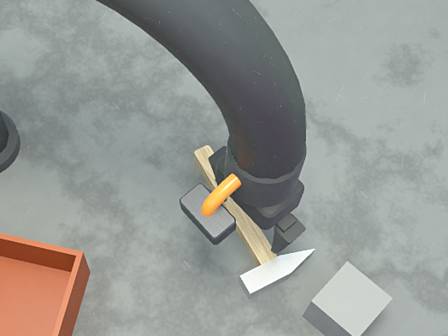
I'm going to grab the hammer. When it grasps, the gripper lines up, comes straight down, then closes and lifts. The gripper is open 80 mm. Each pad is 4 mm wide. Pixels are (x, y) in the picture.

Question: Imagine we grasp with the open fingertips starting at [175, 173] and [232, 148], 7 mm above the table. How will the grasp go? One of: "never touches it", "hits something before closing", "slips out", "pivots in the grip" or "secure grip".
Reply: pivots in the grip
